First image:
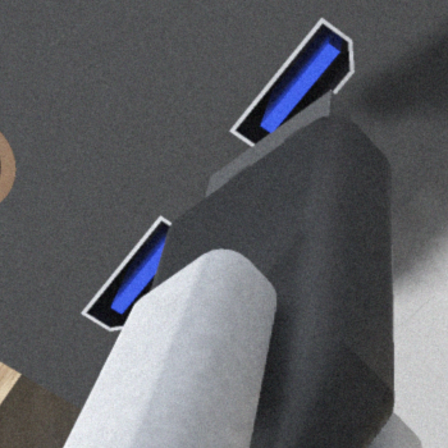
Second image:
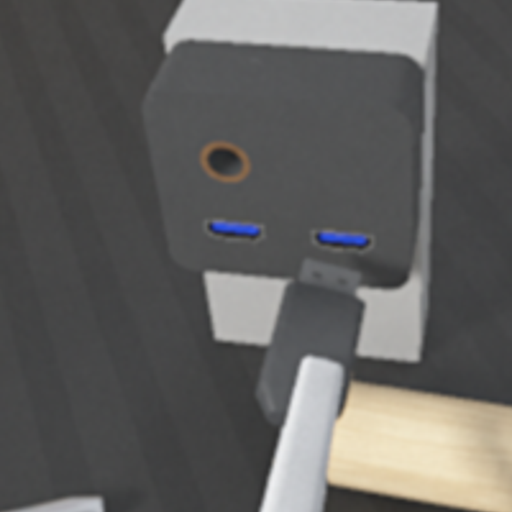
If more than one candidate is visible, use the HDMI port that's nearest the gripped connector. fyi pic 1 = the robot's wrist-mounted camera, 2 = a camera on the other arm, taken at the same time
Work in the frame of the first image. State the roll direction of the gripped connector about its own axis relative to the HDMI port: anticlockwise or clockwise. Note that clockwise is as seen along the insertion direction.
clockwise
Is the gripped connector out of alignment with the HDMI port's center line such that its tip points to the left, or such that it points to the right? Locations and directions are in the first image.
left
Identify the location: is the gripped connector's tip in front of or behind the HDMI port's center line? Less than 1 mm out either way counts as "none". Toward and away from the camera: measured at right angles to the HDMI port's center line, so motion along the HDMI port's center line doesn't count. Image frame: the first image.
behind
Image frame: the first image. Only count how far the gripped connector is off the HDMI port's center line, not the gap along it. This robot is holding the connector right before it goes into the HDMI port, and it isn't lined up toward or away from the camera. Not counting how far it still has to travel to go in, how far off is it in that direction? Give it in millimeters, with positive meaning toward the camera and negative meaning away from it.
-1.3 mm
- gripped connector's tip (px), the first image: (286, 149)
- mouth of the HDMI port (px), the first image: (298, 92)
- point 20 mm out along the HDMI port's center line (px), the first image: (270, 191)
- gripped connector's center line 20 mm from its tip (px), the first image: (267, 278)
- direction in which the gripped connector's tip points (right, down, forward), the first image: [-0.06, -0.46, 0.89]
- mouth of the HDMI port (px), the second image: (342, 241)
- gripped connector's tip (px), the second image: (331, 270)
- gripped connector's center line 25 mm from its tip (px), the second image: (311, 352)
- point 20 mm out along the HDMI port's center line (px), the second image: (327, 299)
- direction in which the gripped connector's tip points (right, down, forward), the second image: [0.17, -0.71, 0.68]
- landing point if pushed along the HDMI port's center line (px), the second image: (338, 243)
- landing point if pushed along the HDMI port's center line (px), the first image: (299, 104)
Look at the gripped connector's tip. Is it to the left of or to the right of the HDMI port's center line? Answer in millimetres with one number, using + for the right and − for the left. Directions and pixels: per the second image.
-0.8
